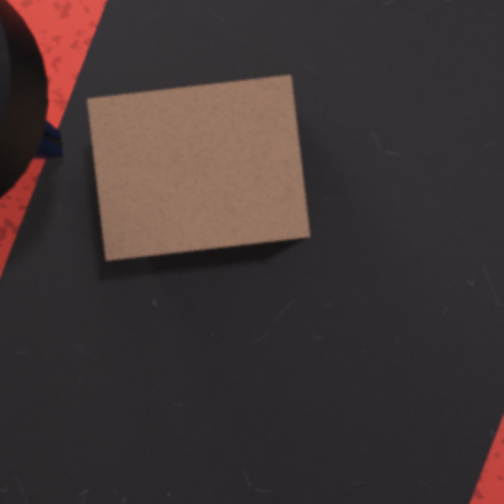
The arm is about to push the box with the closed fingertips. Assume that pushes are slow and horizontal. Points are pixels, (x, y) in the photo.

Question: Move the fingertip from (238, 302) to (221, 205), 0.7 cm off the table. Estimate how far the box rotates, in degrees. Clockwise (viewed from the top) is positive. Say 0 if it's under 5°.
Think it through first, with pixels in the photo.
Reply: In the photo, it goes mostly up.
The center of mass is at (210, 175). Projected to the push's height, it's at (218, 180).
The push's line passes through the center of mass.
Pushing up, through the center of mass, slides it with almost no turn.
Answer: 0
